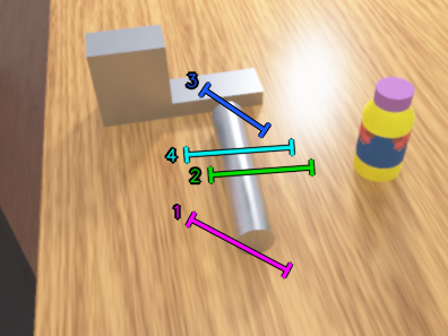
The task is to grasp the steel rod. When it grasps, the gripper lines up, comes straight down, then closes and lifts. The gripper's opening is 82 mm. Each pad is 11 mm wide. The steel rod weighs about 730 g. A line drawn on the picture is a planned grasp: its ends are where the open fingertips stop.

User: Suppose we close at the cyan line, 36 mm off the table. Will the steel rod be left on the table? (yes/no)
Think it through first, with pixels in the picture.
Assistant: Open fingertips: [186, 154] and [291, 147]
Way in: clear.
Between the pads: nothing. They close 7 mm short of it.
Answer: yes
